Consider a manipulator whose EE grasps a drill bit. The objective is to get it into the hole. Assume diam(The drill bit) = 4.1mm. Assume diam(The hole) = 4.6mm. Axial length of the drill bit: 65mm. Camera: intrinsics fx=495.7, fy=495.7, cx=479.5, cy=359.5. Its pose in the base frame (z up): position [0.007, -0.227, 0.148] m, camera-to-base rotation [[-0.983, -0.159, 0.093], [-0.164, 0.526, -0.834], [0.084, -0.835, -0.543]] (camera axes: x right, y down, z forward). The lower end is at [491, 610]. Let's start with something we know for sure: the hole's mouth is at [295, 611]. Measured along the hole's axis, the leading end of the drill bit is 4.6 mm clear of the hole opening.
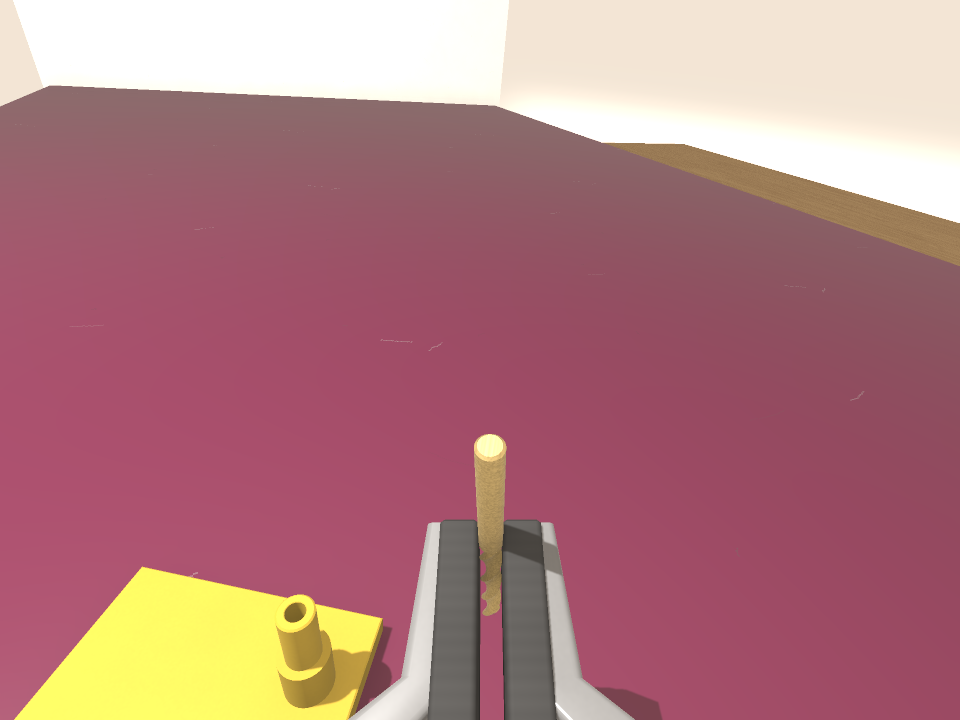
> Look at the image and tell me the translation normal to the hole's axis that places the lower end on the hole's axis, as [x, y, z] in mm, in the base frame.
[42.7, 7.0, 0.0]
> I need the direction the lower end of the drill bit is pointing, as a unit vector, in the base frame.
[-0.06, -0.25, -0.97]
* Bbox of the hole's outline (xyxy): [284, 601, 306, 622]
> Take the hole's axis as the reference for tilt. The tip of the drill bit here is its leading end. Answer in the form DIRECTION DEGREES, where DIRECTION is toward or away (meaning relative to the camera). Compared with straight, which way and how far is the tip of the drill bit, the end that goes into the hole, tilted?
away 13
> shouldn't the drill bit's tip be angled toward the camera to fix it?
yes
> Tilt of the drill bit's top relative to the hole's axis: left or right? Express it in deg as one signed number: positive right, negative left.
-8
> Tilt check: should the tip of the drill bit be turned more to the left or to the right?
left
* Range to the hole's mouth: 13.0 cm
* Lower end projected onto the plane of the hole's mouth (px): [489, 621]
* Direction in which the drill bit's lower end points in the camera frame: [0.02, 0.68, 0.73]
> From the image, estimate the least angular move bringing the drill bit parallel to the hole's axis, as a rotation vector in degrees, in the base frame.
[15, -3, 0]
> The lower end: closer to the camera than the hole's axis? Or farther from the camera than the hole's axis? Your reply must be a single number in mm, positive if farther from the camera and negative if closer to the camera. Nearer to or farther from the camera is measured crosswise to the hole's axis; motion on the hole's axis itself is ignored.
-7.2
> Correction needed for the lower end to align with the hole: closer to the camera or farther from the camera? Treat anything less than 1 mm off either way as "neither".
Farther
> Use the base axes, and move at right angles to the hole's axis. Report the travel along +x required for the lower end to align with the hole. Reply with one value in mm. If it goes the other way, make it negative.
42.7
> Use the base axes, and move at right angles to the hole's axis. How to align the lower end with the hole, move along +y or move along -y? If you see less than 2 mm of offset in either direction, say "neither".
+y
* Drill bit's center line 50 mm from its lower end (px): [490, 502]
